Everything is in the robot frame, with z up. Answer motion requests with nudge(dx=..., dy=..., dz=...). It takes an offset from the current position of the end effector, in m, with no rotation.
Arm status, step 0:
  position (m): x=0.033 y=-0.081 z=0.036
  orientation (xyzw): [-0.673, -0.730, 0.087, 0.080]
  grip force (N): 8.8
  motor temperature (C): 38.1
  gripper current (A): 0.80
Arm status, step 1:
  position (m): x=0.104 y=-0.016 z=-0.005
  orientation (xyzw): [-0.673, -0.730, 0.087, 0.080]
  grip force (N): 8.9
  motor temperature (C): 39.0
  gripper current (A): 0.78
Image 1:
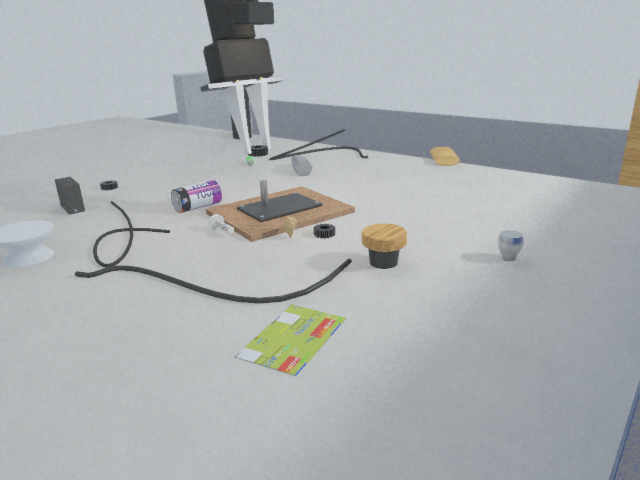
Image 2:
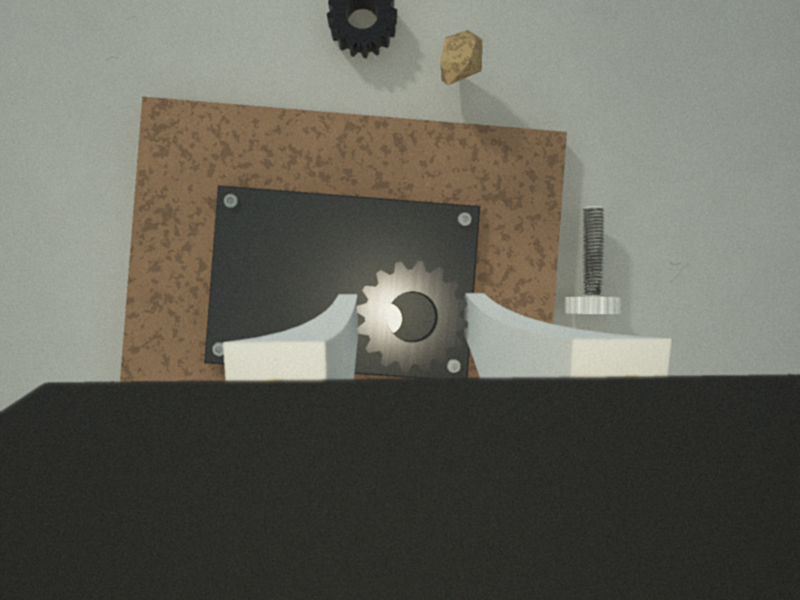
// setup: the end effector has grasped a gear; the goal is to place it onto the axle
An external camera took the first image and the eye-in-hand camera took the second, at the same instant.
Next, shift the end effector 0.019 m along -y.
nudge(dx=0.000, dy=-0.019, dz=0.000)
